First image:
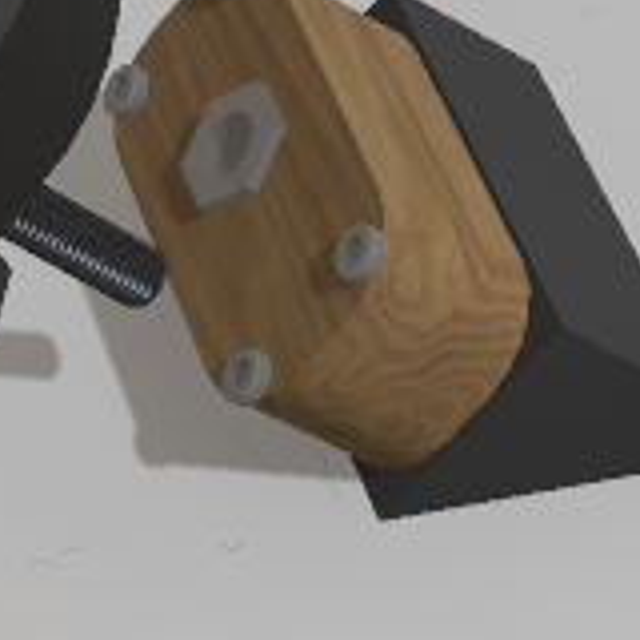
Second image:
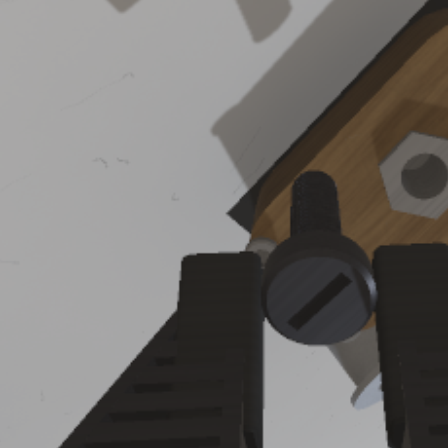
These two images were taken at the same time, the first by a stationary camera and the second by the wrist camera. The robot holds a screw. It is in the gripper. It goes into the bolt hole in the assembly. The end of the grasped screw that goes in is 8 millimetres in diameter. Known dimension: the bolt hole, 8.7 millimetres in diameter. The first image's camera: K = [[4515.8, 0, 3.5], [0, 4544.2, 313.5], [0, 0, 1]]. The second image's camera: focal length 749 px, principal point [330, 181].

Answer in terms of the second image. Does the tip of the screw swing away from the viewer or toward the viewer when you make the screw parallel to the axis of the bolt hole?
Away

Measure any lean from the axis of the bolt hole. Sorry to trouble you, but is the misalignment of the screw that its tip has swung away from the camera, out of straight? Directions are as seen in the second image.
No

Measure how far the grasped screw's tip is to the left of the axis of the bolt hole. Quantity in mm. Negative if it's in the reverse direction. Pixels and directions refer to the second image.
19

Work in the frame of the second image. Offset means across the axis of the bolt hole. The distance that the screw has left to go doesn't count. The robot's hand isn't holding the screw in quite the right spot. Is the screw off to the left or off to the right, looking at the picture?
It's off to the left.
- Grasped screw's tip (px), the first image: [144, 279]
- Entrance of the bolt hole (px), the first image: [227, 144]
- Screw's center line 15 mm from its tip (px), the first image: [61, 232]
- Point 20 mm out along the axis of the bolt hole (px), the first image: [104, 81]
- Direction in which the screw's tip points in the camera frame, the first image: [0.67, 0.36, 0.65]
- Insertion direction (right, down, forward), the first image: [0.76, 0.35, 0.55]
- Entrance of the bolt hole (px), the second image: [424, 176]
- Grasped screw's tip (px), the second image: [314, 190]
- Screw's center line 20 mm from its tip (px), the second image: [316, 248]
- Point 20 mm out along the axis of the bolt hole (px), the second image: [444, 212]
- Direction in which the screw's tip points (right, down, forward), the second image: [-0.04, -0.42, 0.91]
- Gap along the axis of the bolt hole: 6 mm
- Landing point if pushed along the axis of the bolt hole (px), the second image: [313, 179]
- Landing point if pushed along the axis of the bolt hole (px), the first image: [184, 298]

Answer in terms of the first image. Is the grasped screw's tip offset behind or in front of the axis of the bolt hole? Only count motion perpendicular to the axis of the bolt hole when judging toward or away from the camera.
In front

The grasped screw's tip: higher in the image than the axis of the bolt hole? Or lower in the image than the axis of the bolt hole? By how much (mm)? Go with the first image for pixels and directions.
19 mm lower
